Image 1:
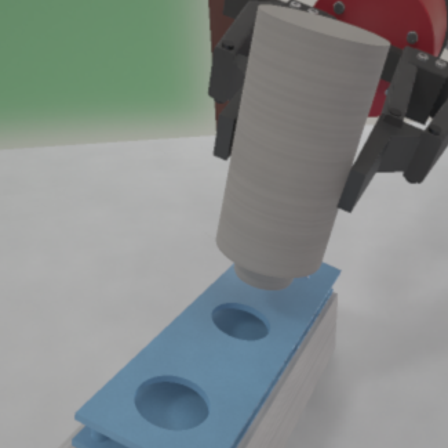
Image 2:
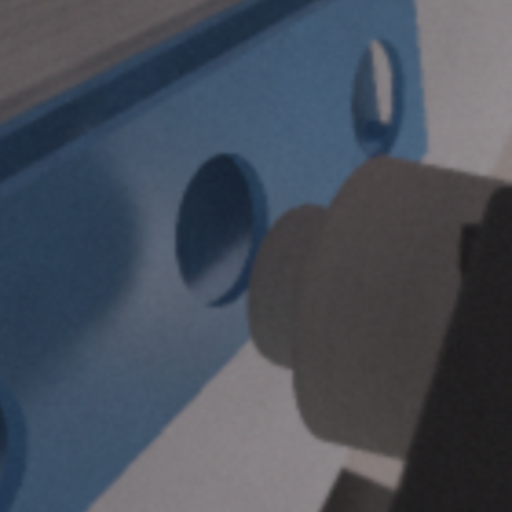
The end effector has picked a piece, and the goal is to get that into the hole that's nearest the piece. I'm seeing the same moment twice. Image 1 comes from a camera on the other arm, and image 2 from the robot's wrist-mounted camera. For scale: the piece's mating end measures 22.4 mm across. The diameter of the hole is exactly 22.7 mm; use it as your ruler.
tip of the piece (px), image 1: (263, 274)
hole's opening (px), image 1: (241, 321)
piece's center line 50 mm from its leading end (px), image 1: (296, 141)
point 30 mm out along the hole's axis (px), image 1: (263, 252)
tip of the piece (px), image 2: (290, 284)
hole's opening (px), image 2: (225, 231)
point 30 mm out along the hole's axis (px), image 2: (417, 263)
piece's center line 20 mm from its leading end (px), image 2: (430, 315)
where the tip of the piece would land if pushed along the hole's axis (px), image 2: (184, 265)
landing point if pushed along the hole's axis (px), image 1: (251, 309)

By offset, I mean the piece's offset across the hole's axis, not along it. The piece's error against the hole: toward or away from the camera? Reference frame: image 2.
Toward

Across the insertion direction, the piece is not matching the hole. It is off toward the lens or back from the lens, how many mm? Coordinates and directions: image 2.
Toward the lens, 8.3 mm.

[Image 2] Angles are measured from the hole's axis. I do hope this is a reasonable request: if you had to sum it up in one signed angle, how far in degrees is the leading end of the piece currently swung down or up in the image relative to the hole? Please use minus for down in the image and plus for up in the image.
+3°

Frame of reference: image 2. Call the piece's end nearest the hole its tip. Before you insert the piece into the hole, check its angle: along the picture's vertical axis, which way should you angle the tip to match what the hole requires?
Down
